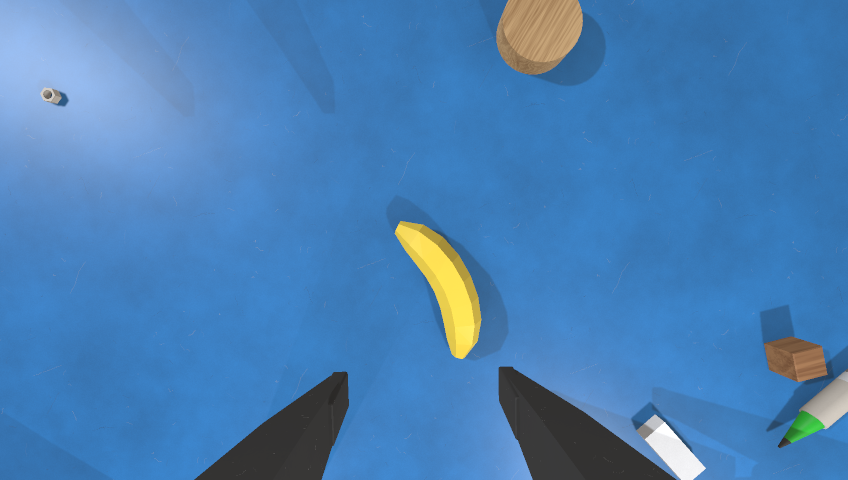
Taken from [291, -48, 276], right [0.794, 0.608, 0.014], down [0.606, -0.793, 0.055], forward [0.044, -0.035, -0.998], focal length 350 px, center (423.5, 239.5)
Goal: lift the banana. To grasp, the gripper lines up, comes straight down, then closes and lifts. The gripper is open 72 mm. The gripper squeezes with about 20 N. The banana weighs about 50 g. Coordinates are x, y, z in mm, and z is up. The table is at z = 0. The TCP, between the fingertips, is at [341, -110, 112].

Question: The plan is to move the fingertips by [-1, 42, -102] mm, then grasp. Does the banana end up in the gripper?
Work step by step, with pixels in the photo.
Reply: Open fingertips: [407, 281] and [501, 278]
Their height above the table: 10 mm
Way in: clear.
The fingers overlap it by 16 mm from their tips.
Width at the pads: 37 mm
Once gripped, the pads press on it about 5° from head-on.
Weight: about 50 g
Center of mass: [446, 285], 4 mm horizontally from the middle of where it's gripped
The pads can hold that.
Answer: Yes.

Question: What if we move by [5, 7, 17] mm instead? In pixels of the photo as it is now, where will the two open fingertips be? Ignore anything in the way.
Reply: [359, 401] and [525, 395]

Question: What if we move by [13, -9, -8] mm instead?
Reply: [362, 411] and [504, 406]

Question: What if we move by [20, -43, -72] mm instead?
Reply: [355, 403] and [459, 400]

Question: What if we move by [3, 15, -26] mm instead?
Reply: [379, 348] and [509, 344]

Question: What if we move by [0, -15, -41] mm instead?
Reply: [347, 375] and [467, 371]

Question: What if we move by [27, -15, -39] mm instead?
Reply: [383, 404] and [503, 400]

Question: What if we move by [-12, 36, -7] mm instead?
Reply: [375, 312] and [521, 308]

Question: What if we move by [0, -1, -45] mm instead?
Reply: [362, 354] and [480, 350]
